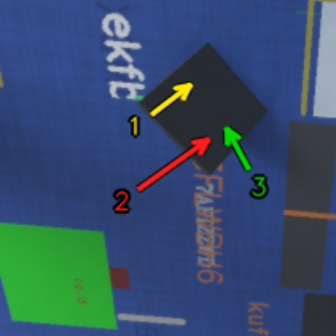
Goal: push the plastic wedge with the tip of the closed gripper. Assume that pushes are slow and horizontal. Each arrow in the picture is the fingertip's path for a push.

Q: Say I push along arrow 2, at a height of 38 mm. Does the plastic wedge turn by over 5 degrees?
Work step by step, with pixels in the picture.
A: The push goes from (139, 188) to (207, 140).
In the picture, it goes mostly right.
The center of mass is at (204, 107). Projected to the push's height, it's at (194, 122).
The push's line passes below the center of mass.
Pushing right, below the center of mass, turns it counterclockwise.
Answer: Yes.
